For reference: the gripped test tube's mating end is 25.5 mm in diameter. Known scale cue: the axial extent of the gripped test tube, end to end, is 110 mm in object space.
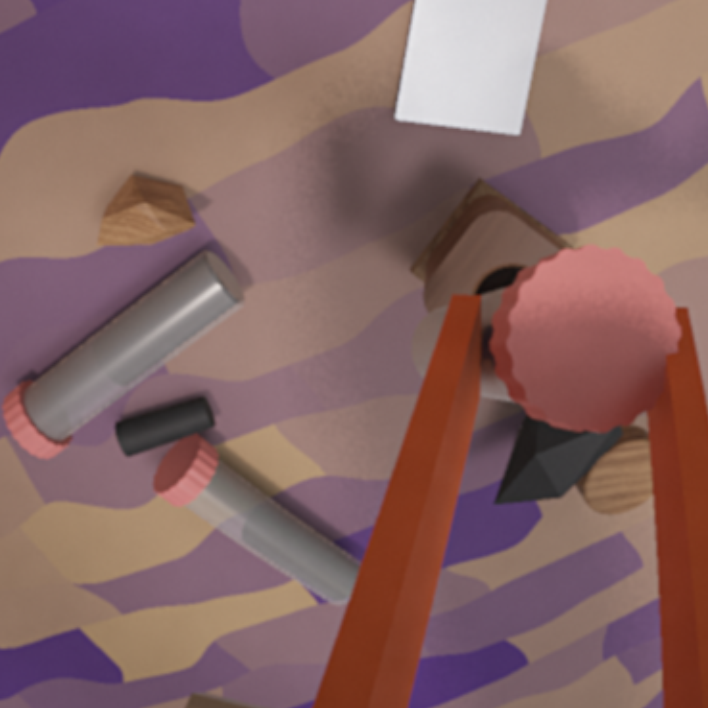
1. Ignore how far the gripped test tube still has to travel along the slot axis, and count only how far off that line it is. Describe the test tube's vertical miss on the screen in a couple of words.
Too far down

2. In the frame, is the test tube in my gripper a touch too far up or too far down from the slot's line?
down

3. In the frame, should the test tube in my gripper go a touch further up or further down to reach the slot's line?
up

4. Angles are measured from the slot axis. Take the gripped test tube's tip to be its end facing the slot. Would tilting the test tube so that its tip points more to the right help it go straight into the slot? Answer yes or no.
yes

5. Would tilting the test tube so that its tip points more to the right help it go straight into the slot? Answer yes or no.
yes

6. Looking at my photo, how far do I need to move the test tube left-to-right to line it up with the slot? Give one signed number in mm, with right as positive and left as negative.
+21 mm

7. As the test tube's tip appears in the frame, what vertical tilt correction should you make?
Tip tilted up

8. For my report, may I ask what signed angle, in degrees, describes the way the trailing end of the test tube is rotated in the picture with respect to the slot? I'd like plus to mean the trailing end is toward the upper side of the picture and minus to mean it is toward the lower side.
+18°

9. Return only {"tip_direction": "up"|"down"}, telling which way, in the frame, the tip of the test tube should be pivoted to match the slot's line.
{"tip_direction": "up"}
